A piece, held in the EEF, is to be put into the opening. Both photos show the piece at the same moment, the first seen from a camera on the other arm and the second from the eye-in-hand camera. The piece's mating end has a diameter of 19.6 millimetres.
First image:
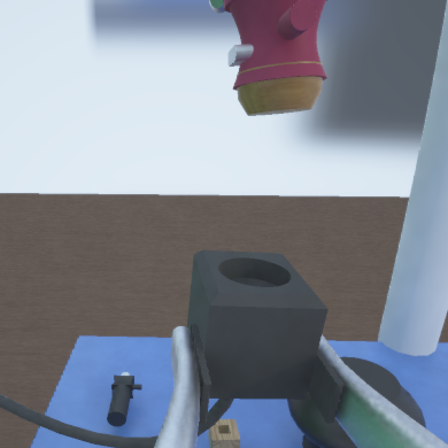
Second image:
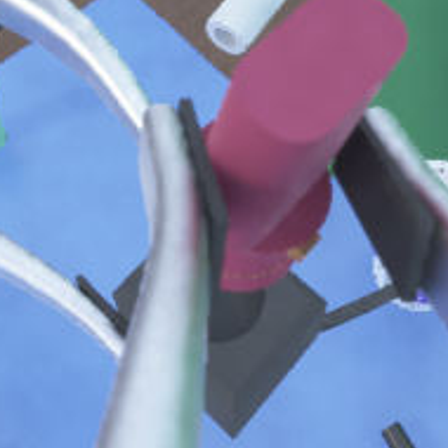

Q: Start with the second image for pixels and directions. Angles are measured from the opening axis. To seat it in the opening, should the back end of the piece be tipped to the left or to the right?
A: left
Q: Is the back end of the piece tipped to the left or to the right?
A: right
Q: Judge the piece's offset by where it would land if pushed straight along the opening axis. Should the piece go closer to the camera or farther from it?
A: Farther
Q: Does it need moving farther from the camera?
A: Yes.
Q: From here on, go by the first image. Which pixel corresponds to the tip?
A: [278, 112]
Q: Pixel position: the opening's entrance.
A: [254, 271]
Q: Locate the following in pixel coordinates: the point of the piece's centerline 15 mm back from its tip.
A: [278, 43]
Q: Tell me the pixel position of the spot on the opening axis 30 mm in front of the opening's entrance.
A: [272, 160]
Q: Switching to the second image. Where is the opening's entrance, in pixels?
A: [216, 291]
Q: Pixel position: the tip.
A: [226, 236]
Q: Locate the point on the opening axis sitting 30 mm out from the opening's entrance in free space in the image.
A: [214, 241]
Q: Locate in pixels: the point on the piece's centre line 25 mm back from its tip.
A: [260, 174]
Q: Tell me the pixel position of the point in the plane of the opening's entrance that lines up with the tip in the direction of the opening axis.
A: [226, 307]
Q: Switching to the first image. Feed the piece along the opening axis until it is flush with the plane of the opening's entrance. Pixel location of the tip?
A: [254, 266]
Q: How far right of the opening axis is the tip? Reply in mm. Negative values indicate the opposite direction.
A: -0.3
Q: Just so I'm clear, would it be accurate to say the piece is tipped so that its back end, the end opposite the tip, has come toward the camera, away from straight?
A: No
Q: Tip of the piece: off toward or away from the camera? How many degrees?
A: Toward, 5°
